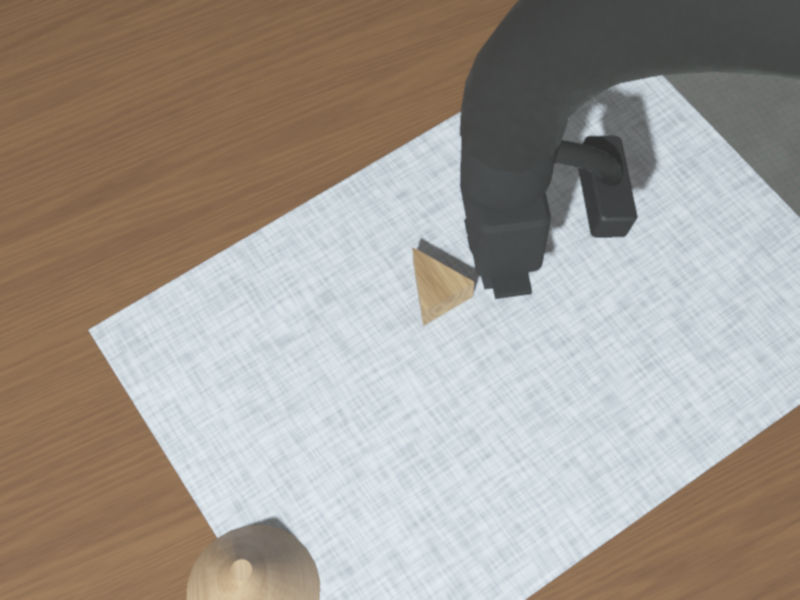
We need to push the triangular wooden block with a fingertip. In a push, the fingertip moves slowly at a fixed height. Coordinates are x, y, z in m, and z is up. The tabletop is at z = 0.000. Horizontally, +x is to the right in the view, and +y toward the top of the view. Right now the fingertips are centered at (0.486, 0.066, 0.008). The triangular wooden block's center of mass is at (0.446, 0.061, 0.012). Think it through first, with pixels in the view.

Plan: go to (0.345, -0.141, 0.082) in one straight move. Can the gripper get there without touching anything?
Path of the gripper's tip: (494, 283) to (264, 553)
Height above the table: 0.008 m to 0.082 m
After 0.009 m, a finger hits the triangular wooden block at (474, 282).
Answer: No.
